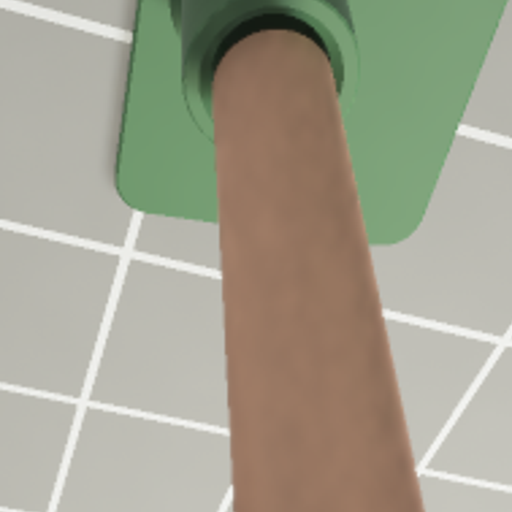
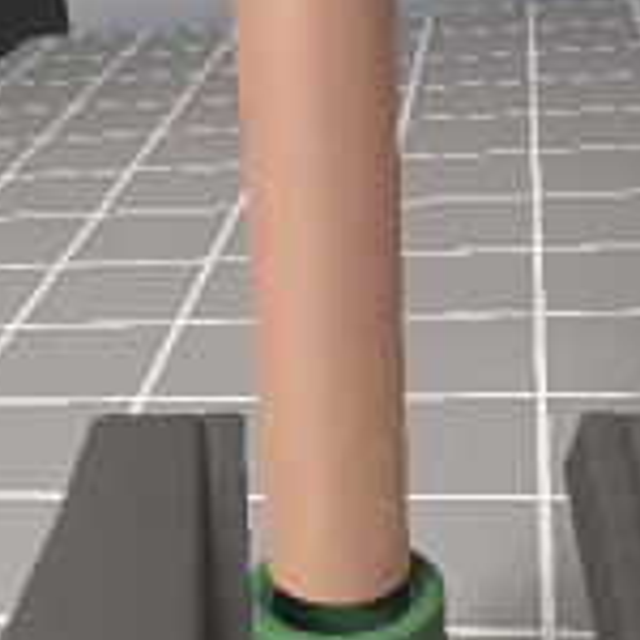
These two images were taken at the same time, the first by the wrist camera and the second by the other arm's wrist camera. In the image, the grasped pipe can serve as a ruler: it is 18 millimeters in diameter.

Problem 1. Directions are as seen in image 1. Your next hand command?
It's lined up and straight, so guide it straight in.
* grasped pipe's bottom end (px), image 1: x=272, y=91
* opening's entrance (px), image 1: x=271, y=80
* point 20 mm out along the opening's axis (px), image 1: x=279, y=152
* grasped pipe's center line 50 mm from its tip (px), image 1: x=298, y=292
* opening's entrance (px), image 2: x=340, y=587
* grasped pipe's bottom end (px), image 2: x=339, y=565
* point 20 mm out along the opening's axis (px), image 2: x=329, y=451
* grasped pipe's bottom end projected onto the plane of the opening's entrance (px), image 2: x=340, y=587
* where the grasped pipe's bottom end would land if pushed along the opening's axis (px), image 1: x=271, y=80
